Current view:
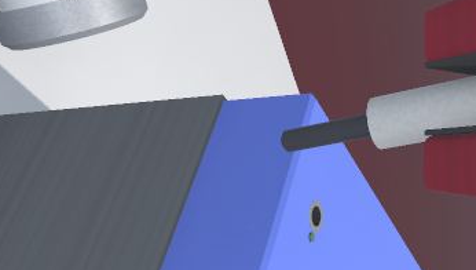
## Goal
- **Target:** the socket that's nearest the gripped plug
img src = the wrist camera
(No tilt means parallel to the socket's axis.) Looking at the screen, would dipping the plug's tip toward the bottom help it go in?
No

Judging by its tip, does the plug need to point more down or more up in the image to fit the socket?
up

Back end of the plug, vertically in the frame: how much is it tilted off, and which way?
7°, up

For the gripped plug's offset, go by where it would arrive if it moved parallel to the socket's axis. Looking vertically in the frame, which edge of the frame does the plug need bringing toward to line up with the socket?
The bottom edge

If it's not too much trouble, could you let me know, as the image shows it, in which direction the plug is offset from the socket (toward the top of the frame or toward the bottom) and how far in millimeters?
Toward the top of the frame, 14.6 mm

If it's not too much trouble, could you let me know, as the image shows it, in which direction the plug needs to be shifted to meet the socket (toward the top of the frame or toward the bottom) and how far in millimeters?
Toward the bottom of the frame, 14.6 mm

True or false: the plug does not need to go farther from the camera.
False

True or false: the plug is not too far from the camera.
True
